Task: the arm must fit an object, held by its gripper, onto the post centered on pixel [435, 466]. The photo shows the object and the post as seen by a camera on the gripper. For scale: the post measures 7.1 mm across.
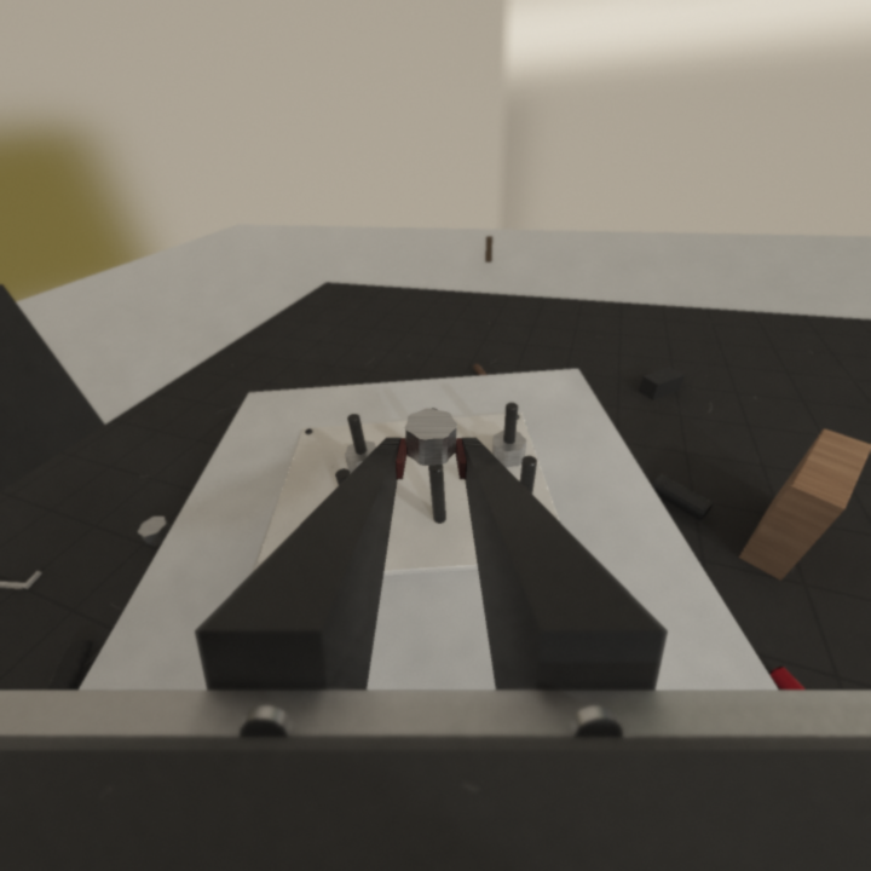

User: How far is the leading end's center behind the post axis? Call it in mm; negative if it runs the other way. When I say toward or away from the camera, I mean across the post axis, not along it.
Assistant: -15.7
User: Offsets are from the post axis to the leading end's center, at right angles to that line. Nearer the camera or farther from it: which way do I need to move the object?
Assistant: Farther from it.
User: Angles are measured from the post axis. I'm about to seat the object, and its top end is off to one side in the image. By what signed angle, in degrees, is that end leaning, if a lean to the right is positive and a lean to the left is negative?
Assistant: 3.7°
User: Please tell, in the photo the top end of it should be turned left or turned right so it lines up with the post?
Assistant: left
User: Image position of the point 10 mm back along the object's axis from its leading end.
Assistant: [430, 430]
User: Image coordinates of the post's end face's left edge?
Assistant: [429, 466]
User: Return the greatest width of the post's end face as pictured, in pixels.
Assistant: 13
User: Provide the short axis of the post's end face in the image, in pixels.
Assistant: 9
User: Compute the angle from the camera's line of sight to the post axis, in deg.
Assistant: 46.1
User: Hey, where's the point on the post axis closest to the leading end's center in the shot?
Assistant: [432, 425]
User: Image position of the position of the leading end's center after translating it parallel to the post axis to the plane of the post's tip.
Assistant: [434, 491]
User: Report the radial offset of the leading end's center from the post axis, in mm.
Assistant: 15.8
